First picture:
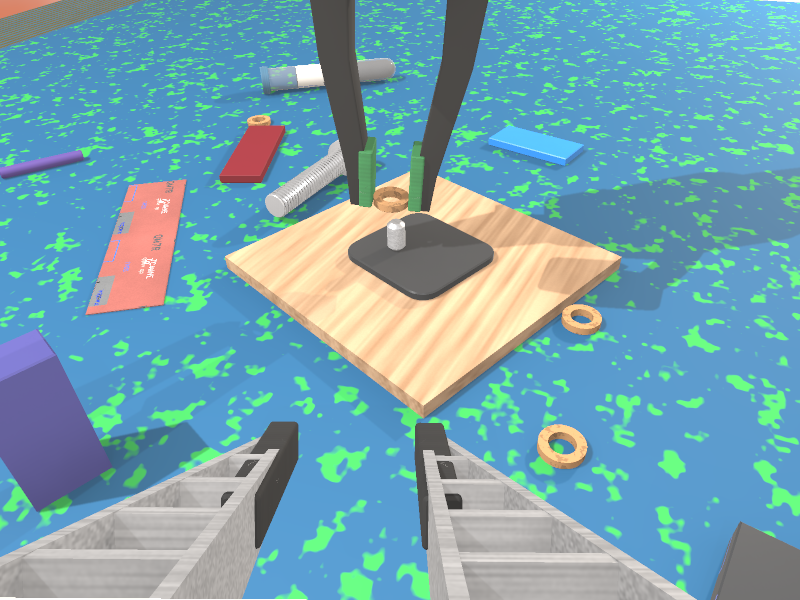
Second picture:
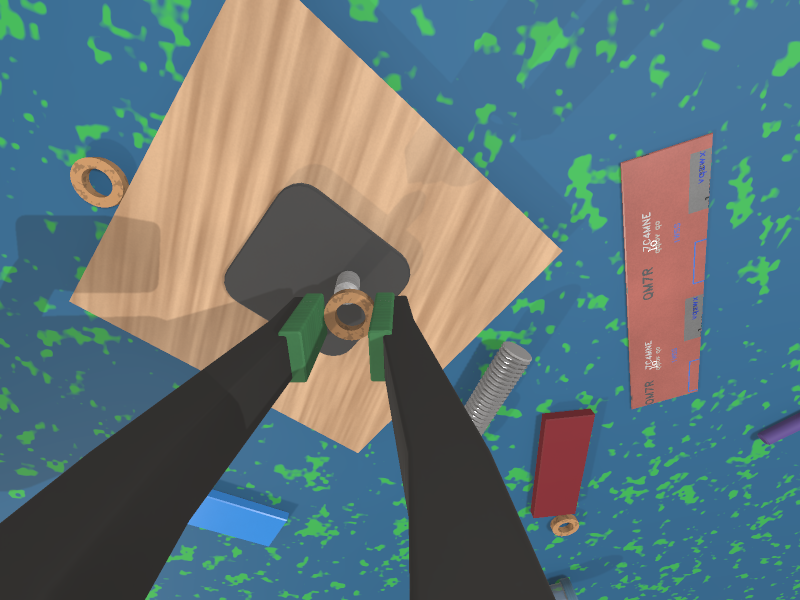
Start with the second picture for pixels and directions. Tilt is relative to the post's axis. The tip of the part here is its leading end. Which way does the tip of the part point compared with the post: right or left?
Right
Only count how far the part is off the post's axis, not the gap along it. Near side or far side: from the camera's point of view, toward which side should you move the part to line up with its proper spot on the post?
Near side
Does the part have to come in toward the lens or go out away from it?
in
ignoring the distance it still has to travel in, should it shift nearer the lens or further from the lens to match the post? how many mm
nearer the lens, 2 mm
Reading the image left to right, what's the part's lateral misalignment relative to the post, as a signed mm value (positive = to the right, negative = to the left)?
+3 mm
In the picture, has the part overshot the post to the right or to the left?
It has overshot to the right.
